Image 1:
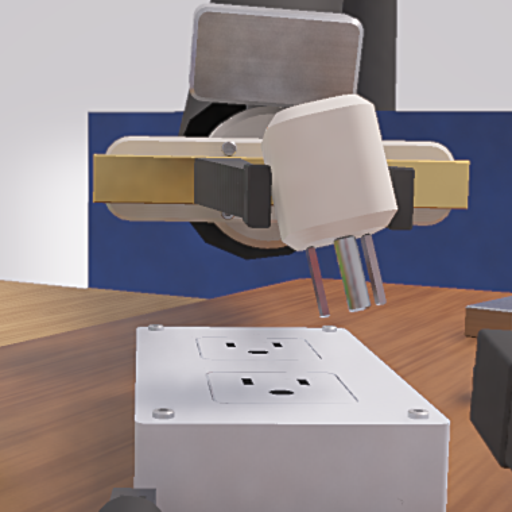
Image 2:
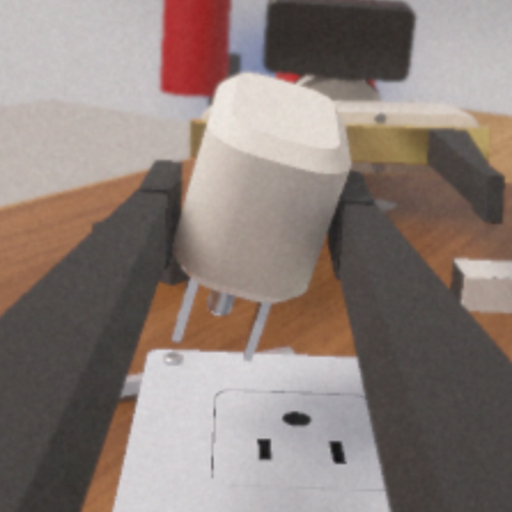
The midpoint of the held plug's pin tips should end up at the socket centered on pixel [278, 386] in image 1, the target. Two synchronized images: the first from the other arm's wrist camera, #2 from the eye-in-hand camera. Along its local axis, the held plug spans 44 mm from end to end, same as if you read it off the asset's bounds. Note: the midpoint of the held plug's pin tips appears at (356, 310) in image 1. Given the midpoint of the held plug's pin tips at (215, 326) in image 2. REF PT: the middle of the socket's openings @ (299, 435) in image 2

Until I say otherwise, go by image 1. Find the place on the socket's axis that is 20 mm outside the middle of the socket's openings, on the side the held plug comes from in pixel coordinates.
(280, 297)
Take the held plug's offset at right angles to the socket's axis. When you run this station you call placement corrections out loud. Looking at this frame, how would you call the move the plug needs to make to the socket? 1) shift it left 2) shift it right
1
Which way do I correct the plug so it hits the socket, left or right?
left
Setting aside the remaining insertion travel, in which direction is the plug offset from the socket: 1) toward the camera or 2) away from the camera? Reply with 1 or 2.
1
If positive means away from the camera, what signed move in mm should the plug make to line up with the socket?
+2.5 mm
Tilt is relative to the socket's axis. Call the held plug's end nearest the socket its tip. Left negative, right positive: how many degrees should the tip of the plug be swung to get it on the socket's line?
-14°
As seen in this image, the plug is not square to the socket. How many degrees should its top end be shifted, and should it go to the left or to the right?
14 degrees, to the right
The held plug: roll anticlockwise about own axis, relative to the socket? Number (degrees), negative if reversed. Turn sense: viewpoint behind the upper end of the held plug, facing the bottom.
-2
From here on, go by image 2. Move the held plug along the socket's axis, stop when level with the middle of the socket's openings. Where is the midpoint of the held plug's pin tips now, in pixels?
(210, 417)
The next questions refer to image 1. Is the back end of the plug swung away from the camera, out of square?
Yes
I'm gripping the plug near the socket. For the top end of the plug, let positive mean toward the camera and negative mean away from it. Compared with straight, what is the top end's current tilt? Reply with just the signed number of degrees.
-8
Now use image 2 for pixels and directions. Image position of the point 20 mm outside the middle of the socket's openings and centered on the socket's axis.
(306, 331)
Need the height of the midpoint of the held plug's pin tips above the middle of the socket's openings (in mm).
17.9 mm
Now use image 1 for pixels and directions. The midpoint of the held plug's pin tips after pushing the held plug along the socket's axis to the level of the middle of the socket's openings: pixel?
(353, 392)
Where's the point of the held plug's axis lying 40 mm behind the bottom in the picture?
(315, 131)
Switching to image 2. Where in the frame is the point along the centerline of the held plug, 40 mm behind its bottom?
(279, 128)
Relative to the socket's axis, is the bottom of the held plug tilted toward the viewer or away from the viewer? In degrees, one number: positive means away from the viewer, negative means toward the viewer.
+9
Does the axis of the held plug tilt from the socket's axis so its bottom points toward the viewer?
no
